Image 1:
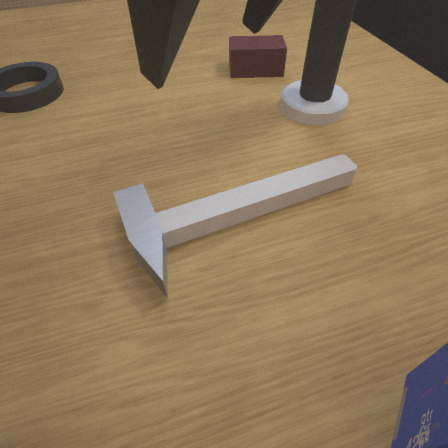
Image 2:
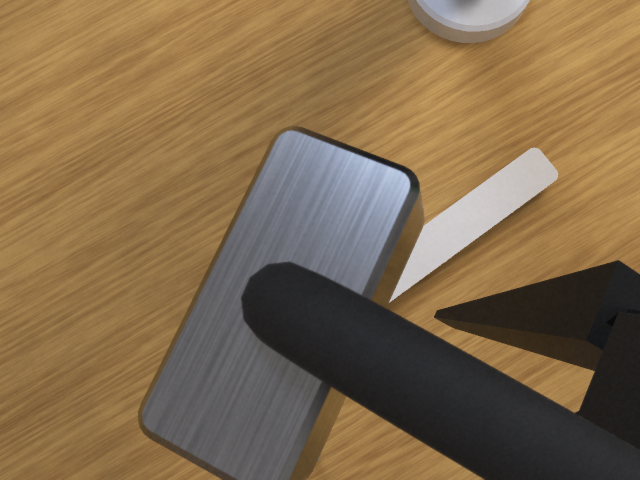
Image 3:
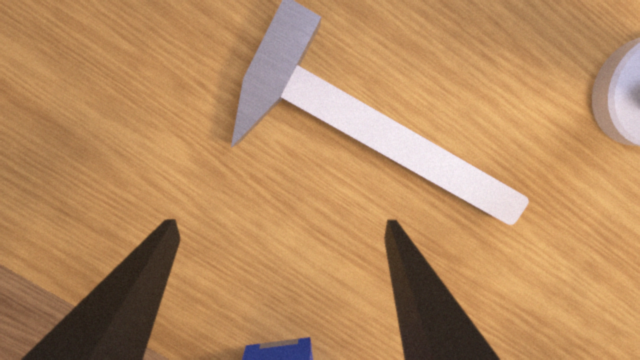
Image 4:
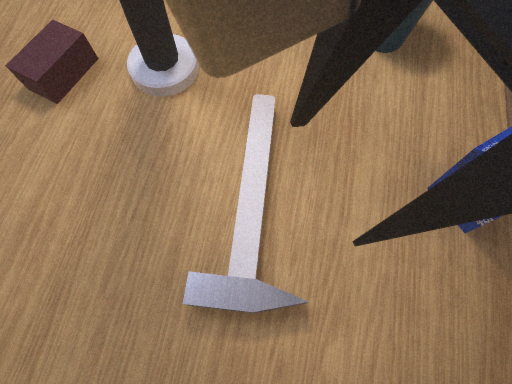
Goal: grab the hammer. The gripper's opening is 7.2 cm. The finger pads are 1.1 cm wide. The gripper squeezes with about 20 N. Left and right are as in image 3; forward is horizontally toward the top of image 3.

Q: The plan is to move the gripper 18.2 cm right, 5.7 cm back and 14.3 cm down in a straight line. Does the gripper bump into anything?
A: No.
